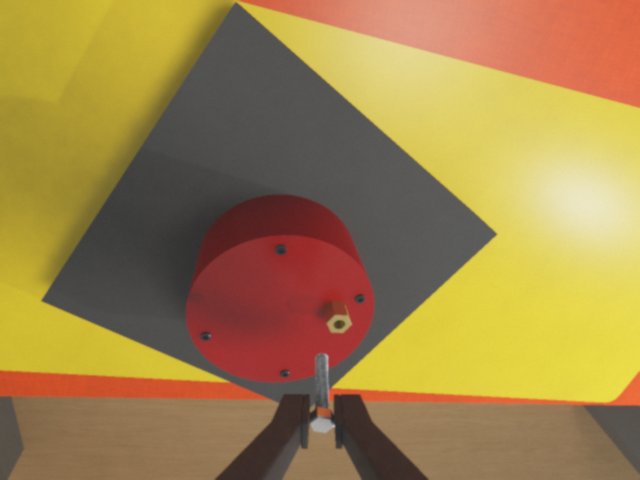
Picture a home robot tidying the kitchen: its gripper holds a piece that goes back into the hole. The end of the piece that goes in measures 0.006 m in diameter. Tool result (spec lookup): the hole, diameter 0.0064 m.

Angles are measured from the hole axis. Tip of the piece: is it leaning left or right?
Right.

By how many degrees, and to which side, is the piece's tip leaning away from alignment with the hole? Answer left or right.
7 degrees, right

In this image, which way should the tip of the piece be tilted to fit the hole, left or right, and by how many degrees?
Left, 7 degrees

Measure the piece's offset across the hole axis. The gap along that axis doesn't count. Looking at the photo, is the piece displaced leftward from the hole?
Yes

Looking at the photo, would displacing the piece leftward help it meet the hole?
No

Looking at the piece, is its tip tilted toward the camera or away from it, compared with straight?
away

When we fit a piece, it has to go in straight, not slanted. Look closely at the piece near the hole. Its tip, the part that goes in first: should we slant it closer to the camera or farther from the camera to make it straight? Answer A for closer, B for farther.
A

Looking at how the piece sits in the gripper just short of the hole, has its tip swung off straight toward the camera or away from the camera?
Its tip has swung 3° away from the camera.
